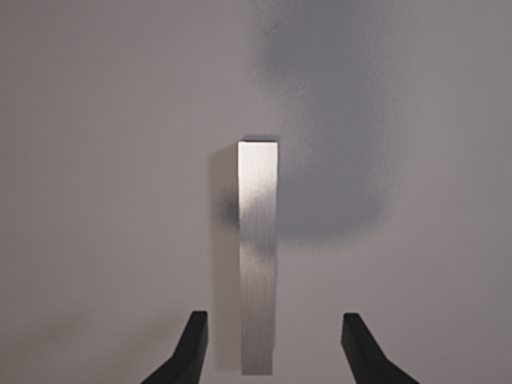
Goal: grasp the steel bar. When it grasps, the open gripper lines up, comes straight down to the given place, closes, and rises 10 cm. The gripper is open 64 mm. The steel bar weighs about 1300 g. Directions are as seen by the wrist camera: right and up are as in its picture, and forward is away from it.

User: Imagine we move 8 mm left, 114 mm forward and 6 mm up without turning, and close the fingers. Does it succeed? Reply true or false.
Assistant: true

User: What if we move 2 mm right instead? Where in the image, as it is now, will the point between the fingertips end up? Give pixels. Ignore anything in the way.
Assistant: [278, 327]

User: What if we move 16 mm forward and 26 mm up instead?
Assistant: [273, 264]

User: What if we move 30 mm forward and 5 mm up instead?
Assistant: [271, 296]
